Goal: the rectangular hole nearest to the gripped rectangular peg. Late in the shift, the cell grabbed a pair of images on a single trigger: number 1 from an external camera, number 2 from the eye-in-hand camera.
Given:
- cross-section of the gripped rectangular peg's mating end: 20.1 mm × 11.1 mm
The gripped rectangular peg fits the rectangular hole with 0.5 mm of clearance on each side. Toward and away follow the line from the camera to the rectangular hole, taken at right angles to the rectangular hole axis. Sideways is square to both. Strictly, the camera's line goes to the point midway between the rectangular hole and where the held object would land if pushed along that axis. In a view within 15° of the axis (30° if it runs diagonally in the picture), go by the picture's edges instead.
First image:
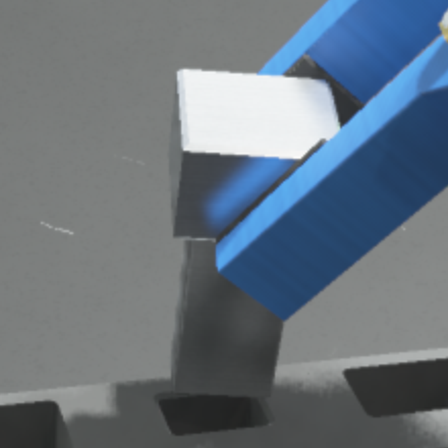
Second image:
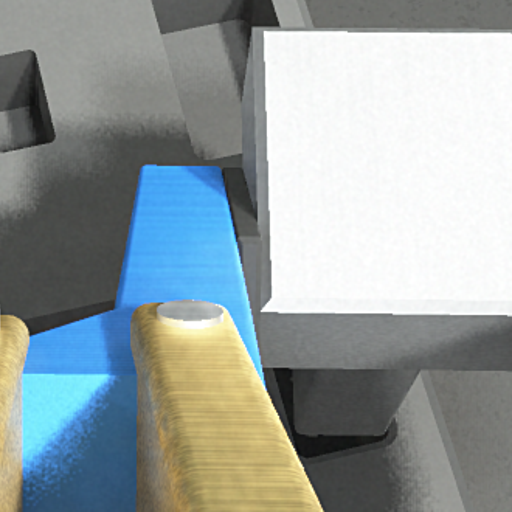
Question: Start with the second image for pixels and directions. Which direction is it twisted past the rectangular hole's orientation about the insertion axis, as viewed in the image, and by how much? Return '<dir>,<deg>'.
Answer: clockwise,14
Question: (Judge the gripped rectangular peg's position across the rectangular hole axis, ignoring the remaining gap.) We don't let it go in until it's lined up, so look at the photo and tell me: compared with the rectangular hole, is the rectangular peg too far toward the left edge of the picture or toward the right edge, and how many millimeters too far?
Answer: Toward the right edge, 1.0 mm
